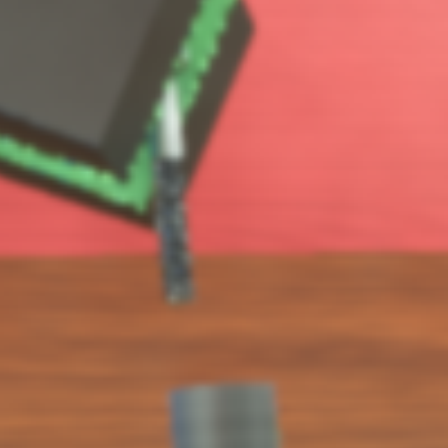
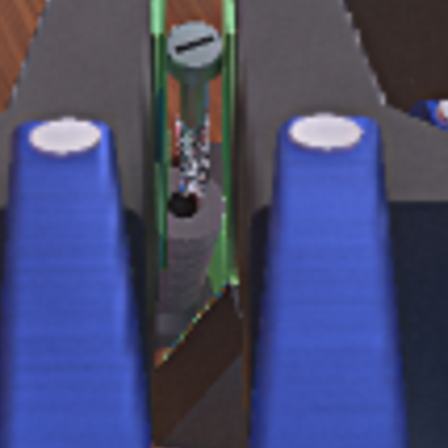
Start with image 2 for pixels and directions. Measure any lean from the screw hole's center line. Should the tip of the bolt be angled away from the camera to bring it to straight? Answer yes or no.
no

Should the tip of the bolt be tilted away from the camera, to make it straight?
No

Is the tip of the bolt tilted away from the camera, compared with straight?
Yes

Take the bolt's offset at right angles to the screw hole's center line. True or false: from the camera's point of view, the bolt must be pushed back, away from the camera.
True

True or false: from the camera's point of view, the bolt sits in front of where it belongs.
True

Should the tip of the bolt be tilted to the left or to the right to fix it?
The tip should be tilted to the left.
